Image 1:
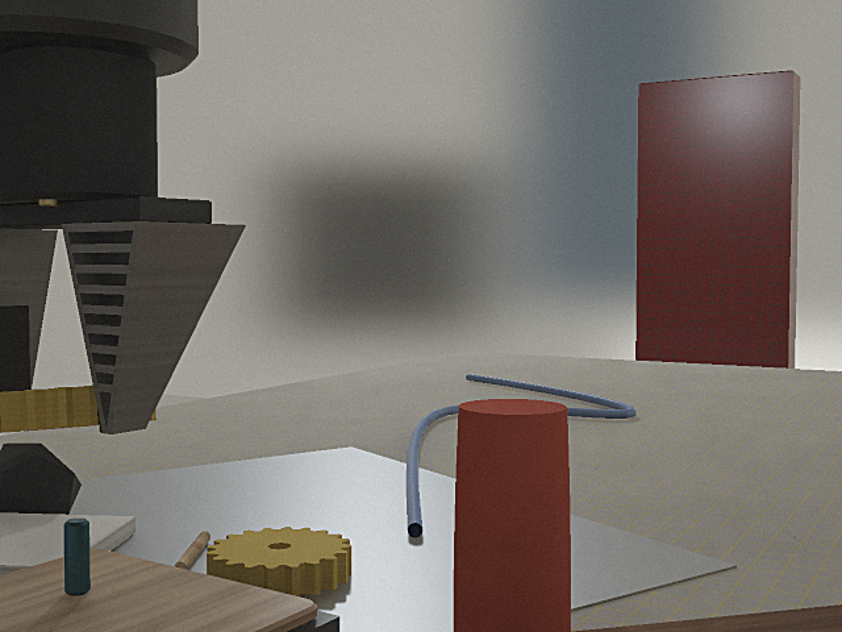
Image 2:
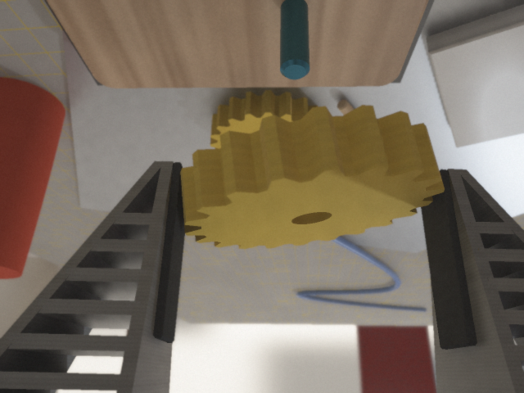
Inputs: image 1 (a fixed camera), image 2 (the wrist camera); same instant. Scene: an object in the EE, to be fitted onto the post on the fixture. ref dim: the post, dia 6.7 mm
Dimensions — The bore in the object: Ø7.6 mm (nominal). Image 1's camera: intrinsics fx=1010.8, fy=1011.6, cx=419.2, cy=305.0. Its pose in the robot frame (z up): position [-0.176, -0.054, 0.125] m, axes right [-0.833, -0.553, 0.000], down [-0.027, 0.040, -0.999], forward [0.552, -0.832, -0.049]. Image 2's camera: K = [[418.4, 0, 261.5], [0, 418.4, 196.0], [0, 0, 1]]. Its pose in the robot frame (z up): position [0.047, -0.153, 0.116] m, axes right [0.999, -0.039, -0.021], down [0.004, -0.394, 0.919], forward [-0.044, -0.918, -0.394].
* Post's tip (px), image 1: (76, 520)
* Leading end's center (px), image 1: (65, 427)
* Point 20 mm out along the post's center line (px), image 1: (75, 446)
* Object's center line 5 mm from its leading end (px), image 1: (64, 408)
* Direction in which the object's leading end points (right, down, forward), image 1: [0.08, 0.99, -0.10]
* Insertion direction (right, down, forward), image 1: [0.00, 1.00, 0.05]
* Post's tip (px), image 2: (294, 72)
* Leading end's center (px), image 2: (303, 170)
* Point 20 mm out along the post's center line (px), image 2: (295, 151)
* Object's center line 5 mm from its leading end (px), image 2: (307, 194)
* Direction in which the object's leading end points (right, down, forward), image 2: [-0.13, -0.94, 0.32]
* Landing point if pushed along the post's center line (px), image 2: (301, 66)
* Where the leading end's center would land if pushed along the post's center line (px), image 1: (67, 521)
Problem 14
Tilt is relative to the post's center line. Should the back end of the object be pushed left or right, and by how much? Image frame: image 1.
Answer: Right, 1.6°
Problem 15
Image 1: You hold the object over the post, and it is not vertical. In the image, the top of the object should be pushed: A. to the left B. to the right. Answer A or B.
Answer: B
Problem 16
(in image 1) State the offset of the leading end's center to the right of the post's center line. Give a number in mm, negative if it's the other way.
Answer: -2.3
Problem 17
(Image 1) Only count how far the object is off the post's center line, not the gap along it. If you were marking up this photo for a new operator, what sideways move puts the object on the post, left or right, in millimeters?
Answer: Right, 2.3 mm
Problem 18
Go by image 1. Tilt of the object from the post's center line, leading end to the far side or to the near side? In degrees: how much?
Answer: Near side, 9.6 degrees
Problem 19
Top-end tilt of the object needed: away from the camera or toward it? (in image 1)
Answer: The top end needs tilting 9.6° toward the camera.
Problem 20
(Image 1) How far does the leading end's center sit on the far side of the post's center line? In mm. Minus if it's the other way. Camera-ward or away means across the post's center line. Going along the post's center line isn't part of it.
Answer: -0.2
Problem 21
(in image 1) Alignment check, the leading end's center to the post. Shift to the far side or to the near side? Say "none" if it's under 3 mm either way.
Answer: none
